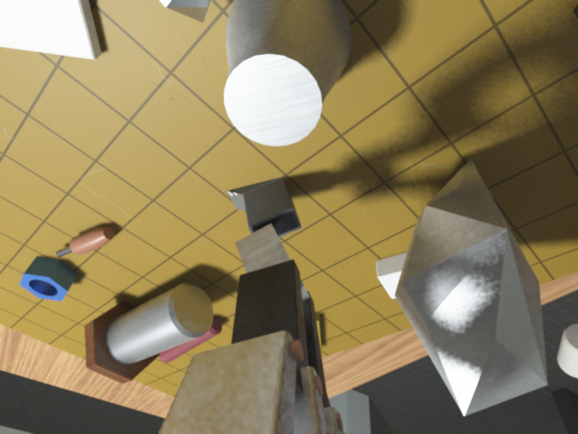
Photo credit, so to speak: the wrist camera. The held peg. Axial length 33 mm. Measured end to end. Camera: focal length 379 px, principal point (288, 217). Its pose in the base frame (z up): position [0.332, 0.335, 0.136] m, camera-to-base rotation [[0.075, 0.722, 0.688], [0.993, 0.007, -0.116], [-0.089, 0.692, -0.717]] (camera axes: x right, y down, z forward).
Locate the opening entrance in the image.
(275, 227)
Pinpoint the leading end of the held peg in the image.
(256, 239)
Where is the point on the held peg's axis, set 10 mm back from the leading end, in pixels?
(264, 256)
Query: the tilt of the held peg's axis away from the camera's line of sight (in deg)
46
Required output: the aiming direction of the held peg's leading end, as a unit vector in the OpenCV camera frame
[-0.37, -0.62, 0.70]
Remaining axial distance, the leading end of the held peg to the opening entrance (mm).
5.2 mm
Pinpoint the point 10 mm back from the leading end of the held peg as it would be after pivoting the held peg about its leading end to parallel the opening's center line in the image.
(259, 255)
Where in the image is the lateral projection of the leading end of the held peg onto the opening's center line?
(277, 235)
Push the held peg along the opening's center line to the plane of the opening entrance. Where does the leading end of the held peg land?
(255, 231)
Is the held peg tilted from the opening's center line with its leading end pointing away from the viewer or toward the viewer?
toward
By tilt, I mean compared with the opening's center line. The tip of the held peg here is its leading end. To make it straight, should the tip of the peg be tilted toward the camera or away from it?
The tip should be tilted 5° away from the camera.
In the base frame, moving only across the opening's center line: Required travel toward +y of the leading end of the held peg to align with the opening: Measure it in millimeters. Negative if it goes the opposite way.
8.2
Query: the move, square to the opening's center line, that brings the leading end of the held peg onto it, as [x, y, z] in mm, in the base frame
[0.2, 8.2, -2.4]
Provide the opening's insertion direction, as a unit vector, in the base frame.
[0.08, -0.28, -0.96]
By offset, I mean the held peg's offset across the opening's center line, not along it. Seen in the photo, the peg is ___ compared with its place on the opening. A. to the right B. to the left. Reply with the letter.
B
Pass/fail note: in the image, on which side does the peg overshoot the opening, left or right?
Left
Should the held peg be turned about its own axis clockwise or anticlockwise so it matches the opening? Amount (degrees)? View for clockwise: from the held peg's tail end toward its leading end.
2° anticlockwise
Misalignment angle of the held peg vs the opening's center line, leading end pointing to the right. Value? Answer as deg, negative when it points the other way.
-10
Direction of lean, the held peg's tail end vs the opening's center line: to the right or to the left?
right
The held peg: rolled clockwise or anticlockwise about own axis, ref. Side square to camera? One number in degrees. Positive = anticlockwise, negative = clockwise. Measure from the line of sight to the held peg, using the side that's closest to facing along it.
4
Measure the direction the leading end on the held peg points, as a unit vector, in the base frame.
[0.01, -0.45, -0.89]
